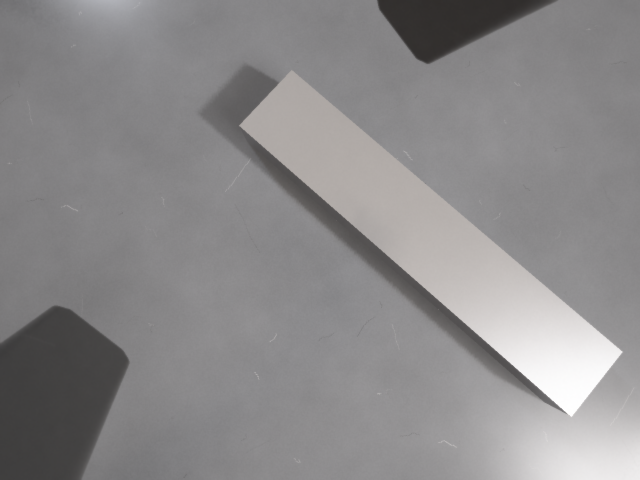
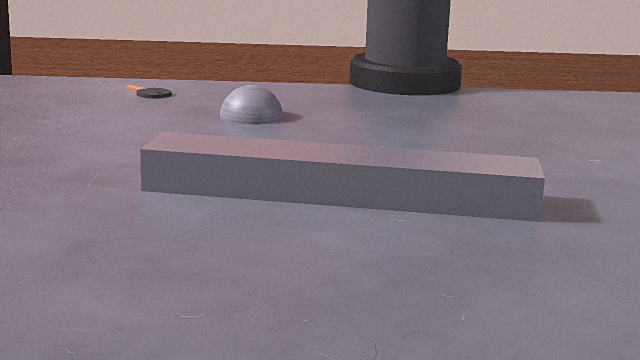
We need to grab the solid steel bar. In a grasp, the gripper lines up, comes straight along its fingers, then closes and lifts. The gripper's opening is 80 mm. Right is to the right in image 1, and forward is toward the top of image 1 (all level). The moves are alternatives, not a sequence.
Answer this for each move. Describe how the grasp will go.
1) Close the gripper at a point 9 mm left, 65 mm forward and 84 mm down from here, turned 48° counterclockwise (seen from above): The fingers miss it, and close on air.
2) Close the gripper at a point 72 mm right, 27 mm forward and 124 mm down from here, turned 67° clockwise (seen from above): A finger hits the solid steel bar on the way in.
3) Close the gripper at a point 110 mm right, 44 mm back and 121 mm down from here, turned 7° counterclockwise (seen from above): It swings in the fingers, since they grip too far from its center of mass.
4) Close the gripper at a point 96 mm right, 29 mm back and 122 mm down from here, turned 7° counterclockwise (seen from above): It swings in the fingers, since they grip too far from its center of mass.
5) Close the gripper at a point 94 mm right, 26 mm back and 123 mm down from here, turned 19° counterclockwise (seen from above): It swings in the fingers, since they grip too far from its center of mass.
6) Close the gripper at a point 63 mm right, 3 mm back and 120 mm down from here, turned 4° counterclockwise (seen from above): It's held firmly, and lifts cleanly.
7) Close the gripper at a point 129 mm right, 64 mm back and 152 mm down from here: A finger hits the table on the way in.
